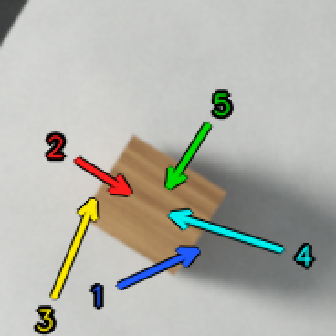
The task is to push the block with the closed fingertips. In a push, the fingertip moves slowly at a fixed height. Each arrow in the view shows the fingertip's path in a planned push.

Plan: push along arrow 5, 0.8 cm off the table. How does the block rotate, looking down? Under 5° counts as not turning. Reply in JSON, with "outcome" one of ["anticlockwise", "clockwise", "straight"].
{"outcome": "straight"}
